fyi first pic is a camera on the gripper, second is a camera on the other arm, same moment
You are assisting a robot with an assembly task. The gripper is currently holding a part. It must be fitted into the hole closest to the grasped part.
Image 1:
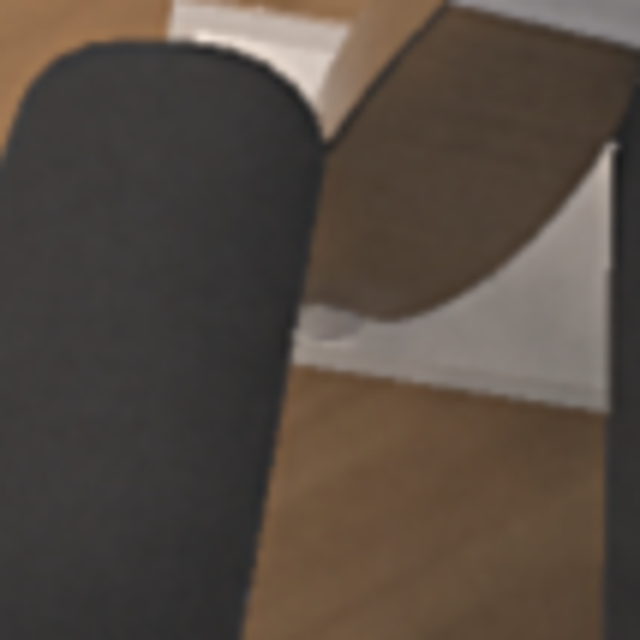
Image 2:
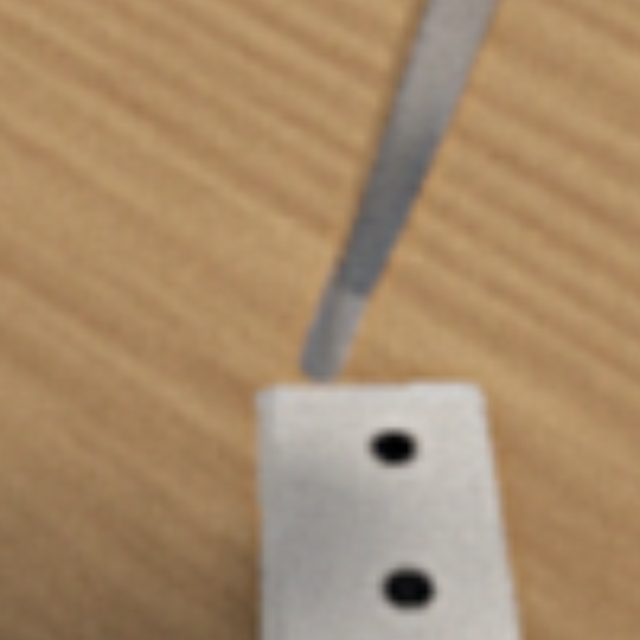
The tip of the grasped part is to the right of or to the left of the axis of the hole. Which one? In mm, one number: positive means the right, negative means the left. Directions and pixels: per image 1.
-1
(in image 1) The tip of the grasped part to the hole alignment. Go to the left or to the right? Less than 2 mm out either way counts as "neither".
neither
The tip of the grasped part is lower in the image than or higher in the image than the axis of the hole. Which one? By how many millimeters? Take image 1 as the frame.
Lower, 7 mm
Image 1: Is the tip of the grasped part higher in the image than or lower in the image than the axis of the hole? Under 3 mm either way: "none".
Lower
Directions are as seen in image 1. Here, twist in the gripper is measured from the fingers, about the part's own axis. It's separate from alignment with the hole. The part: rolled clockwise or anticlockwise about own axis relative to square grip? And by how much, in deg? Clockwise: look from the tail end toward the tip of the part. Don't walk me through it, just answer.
Clockwise, 10°
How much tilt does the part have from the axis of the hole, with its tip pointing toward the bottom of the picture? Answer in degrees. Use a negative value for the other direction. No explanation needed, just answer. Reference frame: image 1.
15
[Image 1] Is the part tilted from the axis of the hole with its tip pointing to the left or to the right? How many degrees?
Left, 7°
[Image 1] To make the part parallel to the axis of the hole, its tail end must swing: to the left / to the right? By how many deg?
Left, 7°
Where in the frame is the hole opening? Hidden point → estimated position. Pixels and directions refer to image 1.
(334,174)
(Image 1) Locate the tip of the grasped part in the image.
(322,305)
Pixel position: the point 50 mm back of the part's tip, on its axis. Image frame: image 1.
(426,160)
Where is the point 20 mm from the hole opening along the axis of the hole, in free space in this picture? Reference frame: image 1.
(326,204)
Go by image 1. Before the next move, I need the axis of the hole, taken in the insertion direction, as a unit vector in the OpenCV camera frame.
[-0.02, -0.03, 1.00]
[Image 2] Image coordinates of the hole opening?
(393,447)
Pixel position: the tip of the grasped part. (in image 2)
(319,366)
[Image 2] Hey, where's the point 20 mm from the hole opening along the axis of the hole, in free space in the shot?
(397,274)
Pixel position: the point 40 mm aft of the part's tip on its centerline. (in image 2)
(448,14)
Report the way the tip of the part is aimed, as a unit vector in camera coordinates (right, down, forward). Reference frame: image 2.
[-0.28, 0.74, 0.61]
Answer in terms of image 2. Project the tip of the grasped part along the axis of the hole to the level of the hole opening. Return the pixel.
(319,453)
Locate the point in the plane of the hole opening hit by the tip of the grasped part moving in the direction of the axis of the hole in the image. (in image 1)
(327,283)
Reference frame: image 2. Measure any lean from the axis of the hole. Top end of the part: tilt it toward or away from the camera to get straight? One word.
away
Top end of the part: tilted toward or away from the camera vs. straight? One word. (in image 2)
toward
